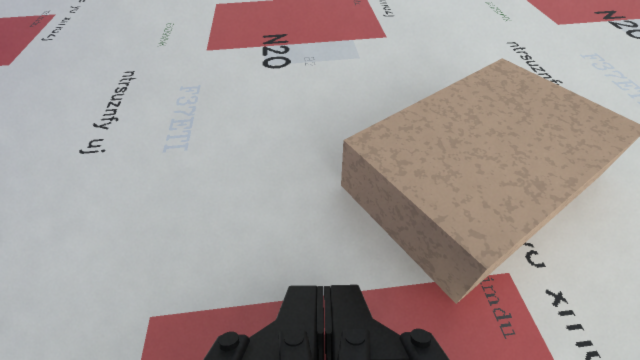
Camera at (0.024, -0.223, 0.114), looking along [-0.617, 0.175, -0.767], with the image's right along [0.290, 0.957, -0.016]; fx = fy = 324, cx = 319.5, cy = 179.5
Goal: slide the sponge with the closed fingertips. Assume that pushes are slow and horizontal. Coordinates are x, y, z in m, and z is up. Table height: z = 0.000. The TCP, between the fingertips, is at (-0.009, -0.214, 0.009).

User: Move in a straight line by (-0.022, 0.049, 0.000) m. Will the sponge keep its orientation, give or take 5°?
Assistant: Yes

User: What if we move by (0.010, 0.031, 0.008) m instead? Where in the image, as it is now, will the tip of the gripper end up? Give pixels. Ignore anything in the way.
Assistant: (434, 300)

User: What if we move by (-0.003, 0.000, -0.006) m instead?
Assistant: (321, 307)
